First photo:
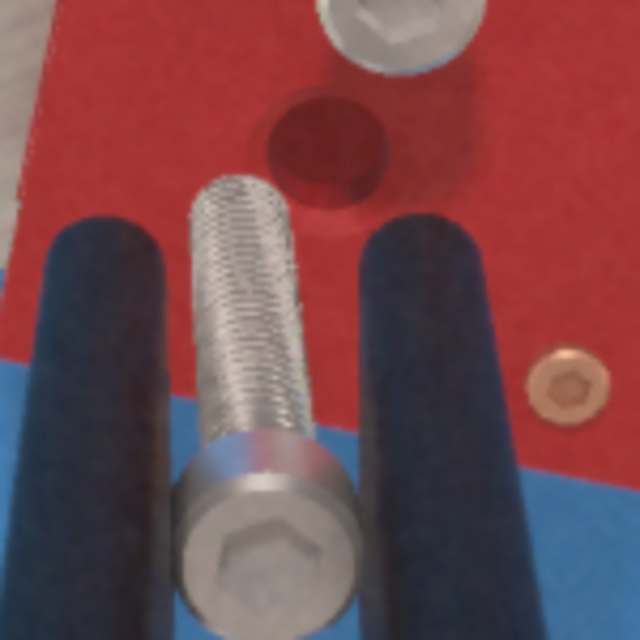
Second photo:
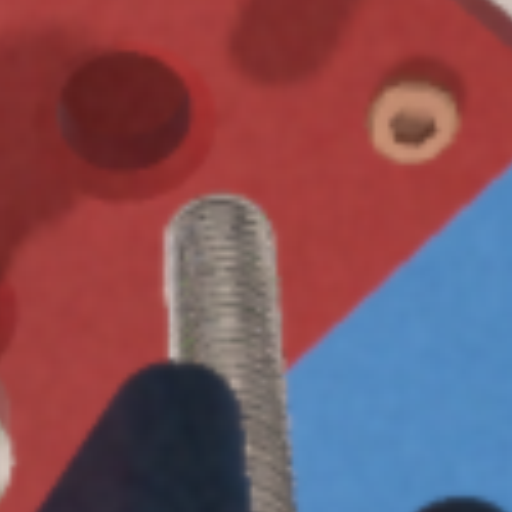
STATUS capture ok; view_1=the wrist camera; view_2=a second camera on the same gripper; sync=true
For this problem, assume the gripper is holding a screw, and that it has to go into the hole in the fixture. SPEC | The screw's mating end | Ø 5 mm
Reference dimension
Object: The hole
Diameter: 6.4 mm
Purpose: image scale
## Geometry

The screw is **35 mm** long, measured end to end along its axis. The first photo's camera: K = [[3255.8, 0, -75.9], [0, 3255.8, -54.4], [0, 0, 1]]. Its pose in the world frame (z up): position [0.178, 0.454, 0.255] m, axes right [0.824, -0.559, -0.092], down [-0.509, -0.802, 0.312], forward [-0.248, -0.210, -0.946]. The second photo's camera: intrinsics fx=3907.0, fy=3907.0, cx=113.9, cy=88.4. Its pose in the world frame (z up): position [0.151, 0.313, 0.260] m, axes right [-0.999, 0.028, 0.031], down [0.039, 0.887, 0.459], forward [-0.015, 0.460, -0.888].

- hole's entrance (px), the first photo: [328, 161]
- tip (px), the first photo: [238, 218]
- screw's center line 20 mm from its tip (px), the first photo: [254, 397]
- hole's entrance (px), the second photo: [125, 122]
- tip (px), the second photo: [219, 237]
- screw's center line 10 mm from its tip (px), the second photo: [226, 348]
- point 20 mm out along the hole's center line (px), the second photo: [141, 345]
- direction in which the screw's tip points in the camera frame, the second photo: [0.00, -0.44, 0.90]
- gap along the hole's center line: 7.1 mm
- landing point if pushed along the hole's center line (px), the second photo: [211, 163]
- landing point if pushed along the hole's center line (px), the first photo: [239, 164]
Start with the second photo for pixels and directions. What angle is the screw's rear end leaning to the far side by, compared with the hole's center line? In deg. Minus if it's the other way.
-1.2
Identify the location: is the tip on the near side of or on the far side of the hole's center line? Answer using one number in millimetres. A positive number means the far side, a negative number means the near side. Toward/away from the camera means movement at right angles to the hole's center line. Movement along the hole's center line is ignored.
+2.5
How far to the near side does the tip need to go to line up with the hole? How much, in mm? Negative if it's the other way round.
+2.5
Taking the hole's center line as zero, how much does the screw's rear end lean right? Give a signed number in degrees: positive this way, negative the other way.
-1.5
